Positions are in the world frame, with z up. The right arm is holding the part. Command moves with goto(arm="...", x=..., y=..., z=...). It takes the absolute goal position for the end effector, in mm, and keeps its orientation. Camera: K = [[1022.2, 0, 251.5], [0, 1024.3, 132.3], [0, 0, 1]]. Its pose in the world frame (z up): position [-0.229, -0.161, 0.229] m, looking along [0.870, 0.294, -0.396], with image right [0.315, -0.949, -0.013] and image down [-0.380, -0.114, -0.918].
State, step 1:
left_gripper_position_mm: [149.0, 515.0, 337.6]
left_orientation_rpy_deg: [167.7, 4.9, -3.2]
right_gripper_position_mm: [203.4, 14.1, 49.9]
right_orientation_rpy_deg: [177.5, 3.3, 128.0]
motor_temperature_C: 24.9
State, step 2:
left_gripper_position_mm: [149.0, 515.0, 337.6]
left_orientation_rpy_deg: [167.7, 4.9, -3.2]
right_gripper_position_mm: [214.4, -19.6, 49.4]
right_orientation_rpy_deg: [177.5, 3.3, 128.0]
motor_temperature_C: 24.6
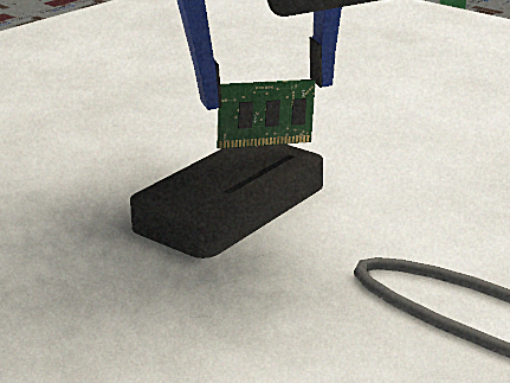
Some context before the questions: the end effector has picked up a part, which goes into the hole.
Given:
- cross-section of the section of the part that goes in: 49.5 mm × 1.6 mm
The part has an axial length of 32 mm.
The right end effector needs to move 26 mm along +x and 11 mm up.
goto(arm="right", x=240.4, y=-19.6, z=60.4)

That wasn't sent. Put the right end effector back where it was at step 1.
goto(arm="right", x=203.4, y=14.1, z=49.9)

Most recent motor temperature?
24.6 C
